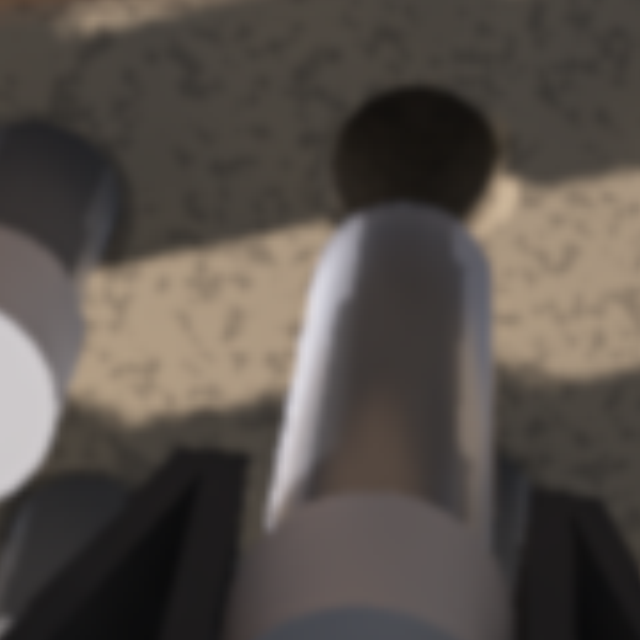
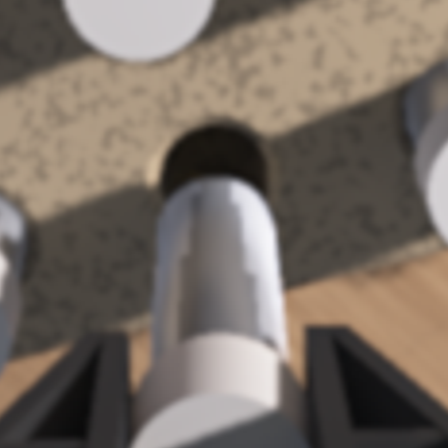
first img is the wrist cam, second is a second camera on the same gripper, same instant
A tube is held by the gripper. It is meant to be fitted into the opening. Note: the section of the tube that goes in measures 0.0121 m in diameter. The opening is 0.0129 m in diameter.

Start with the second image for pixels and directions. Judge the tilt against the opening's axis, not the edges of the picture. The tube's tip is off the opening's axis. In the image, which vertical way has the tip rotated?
Up
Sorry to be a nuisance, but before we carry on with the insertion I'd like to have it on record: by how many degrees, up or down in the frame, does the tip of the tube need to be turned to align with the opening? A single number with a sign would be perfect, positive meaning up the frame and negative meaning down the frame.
-2°
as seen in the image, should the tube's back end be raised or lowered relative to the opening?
it should be raised.
